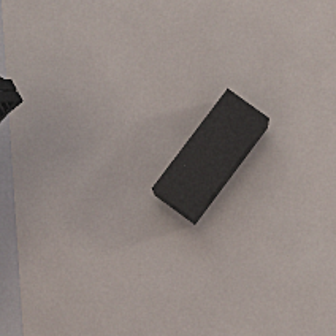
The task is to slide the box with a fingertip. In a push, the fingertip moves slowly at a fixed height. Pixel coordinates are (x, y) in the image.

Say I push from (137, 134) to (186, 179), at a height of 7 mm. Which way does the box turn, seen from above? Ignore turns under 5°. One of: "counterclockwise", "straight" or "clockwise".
counterclockwise
